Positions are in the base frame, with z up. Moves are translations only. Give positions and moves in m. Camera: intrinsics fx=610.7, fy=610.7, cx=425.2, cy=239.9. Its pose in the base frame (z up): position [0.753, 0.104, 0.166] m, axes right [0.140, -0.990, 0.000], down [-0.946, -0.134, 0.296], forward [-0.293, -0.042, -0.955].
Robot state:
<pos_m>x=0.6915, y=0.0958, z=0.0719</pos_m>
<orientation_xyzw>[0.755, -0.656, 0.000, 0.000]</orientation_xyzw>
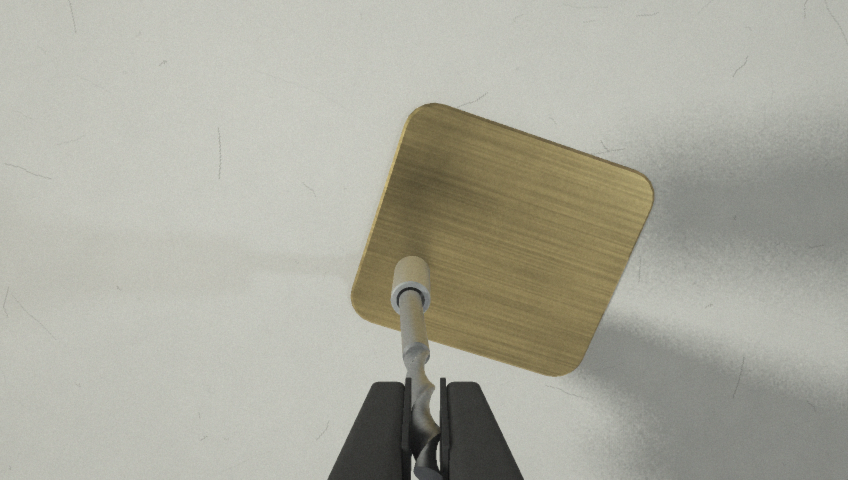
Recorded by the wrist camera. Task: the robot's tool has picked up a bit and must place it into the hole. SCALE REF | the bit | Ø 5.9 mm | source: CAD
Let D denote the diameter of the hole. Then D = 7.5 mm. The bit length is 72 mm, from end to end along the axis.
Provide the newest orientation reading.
[0.755, -0.656, 0.000, 0.000]

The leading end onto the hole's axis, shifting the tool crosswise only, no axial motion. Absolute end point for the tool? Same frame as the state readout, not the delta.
x=0.6908, y=0.0956, z=0.0719
